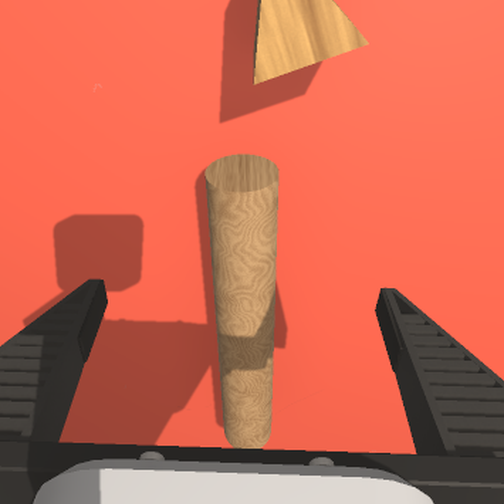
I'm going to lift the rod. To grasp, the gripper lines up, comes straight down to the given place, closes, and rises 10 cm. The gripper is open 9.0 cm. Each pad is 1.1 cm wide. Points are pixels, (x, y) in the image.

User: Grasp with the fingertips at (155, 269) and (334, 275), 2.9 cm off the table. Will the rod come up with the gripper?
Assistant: No
